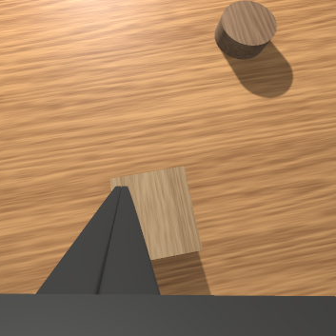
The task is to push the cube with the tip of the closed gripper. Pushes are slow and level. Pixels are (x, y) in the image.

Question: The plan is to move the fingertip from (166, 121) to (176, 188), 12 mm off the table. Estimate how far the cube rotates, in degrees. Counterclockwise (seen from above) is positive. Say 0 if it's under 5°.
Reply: -43
